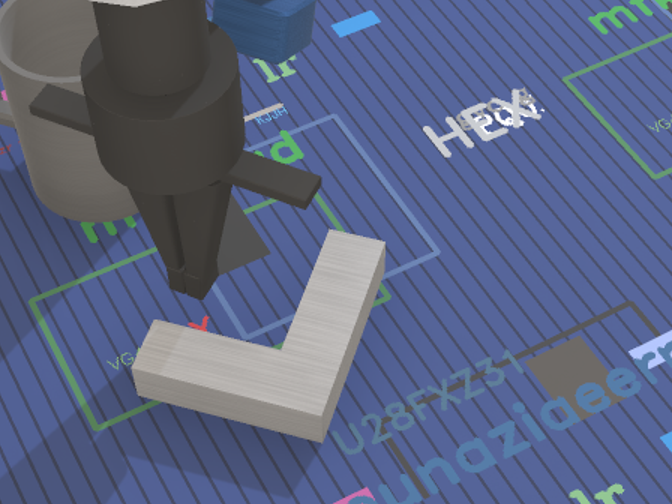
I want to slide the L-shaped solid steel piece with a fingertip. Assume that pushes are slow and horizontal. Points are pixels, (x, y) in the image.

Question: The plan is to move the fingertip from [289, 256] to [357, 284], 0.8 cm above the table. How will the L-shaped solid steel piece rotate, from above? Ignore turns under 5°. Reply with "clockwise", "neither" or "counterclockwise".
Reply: clockwise
